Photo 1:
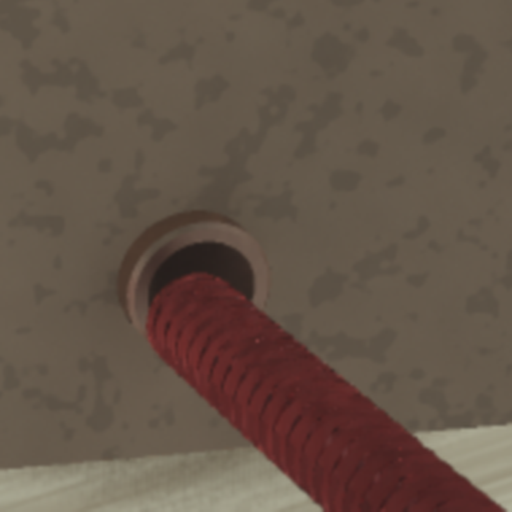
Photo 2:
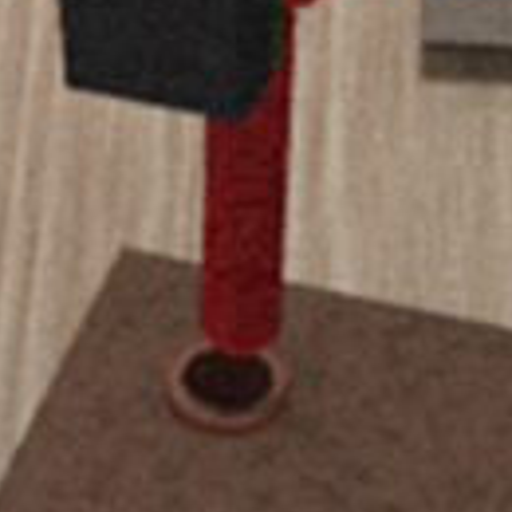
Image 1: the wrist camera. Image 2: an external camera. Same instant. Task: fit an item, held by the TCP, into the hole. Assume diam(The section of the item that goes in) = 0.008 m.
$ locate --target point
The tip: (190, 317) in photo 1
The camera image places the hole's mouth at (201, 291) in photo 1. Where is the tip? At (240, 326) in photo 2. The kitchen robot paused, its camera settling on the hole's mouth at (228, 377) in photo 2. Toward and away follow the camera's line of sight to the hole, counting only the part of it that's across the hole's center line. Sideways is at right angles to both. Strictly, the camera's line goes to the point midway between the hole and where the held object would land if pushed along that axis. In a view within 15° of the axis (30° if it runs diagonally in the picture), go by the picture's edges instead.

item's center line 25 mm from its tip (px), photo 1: (391, 493)
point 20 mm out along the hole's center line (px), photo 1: (328, 431)
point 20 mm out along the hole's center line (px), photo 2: (230, 216)
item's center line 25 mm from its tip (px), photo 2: (247, 137)
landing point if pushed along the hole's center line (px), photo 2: (239, 358)
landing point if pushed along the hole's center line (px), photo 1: (167, 291)
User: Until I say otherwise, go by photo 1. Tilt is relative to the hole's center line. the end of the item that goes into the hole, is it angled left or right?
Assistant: left
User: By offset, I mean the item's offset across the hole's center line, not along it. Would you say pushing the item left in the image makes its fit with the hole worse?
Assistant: Yes
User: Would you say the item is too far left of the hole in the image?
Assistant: Yes
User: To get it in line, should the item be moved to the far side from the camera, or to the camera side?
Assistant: To the far side from the camera, 2.0 mm.
